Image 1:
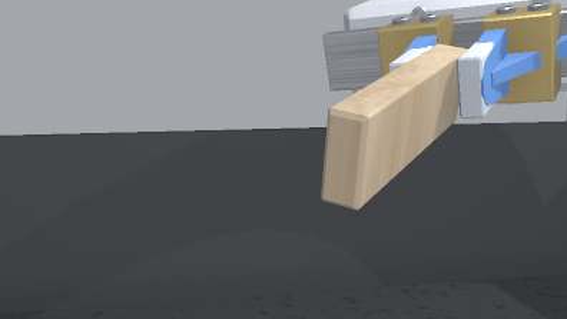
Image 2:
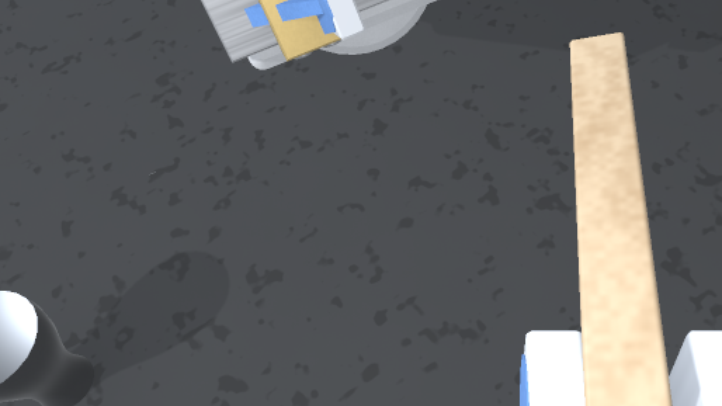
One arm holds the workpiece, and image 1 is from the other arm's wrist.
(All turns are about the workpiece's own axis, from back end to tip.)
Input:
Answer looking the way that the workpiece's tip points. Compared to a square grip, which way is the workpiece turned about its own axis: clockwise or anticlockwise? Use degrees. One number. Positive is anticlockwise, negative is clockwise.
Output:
14

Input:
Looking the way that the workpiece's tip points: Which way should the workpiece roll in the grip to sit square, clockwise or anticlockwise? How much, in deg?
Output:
Clockwise, 14°

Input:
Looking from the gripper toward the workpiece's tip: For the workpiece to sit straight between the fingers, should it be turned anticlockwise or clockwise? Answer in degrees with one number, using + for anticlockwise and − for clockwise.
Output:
-14
